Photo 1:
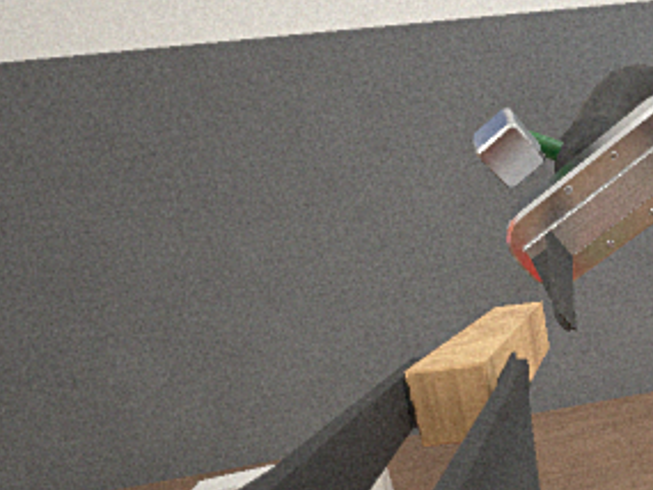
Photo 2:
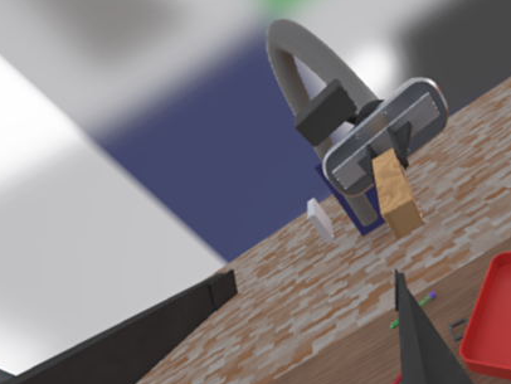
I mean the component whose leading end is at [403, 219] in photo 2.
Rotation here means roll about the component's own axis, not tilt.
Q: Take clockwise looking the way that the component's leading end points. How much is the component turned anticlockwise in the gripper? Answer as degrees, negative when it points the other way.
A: 7

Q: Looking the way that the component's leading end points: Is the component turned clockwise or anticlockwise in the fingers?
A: Anticlockwise

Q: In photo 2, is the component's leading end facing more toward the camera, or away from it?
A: Toward

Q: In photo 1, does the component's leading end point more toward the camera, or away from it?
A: Away

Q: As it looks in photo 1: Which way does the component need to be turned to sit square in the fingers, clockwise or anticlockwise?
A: Clockwise
